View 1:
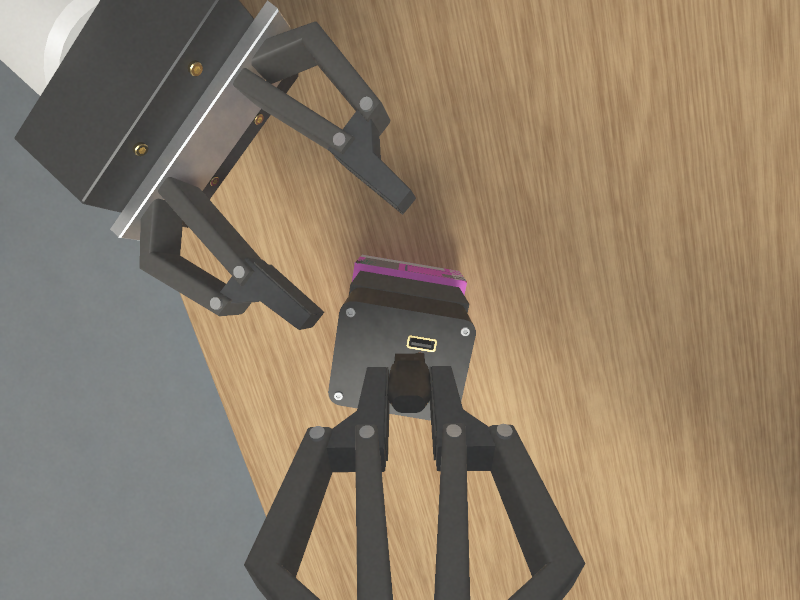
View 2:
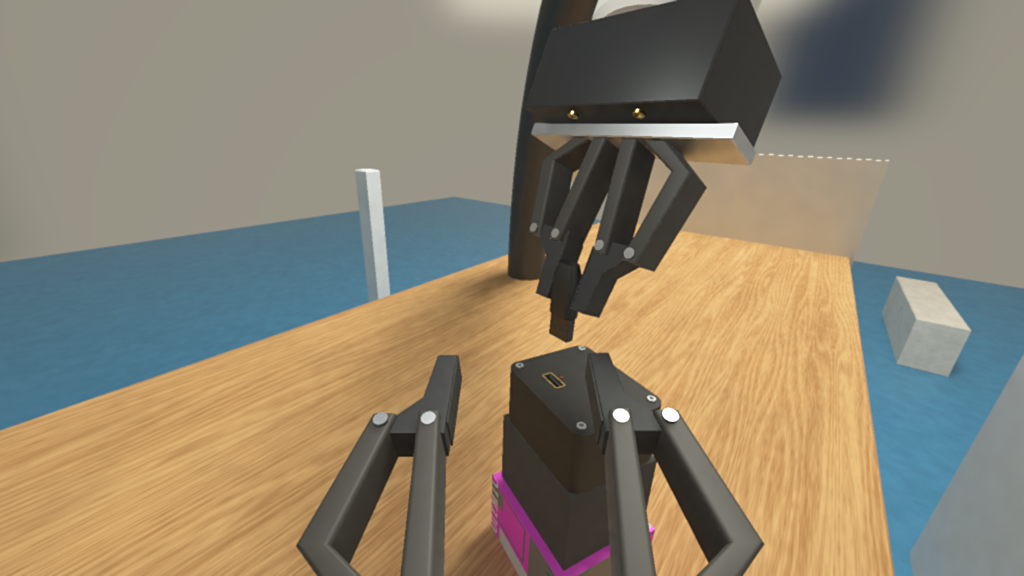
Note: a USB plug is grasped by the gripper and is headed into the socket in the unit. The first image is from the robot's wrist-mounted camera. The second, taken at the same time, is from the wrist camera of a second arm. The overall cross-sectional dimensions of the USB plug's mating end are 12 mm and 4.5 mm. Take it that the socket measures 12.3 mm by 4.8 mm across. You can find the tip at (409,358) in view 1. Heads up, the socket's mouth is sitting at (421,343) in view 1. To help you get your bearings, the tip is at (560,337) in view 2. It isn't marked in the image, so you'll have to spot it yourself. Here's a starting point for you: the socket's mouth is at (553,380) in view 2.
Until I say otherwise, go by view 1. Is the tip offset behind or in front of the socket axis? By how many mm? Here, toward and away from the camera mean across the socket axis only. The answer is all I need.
4.2 mm in front
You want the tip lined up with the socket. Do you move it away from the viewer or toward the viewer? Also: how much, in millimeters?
4.2 mm away
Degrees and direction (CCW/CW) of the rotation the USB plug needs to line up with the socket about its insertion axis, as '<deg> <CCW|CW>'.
10.9 CW
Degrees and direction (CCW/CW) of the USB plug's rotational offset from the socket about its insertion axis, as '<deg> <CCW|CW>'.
10.9 CCW
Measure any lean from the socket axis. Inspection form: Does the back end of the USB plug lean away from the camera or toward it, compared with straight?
The back end leans 2.0° away from the camera.
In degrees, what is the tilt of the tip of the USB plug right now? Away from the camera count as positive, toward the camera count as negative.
-2.0°
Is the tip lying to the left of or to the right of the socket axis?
left
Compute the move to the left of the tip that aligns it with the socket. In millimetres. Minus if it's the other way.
-5.6
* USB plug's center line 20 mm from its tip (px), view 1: (409,379)
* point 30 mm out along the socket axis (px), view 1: (423,367)
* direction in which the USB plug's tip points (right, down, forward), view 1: [0.04, -0.26, 0.97]
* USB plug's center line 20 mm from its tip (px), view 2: (565,299)
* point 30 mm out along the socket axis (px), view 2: (557,329)
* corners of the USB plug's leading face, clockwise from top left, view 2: (548,333), (554,331), (572,340), (566,343)
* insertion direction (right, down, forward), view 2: [-0.03, 0.93, 0.37]
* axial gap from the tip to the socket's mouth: 29.3 mm
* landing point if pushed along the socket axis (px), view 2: (556,388)
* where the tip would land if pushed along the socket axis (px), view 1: (409,336)
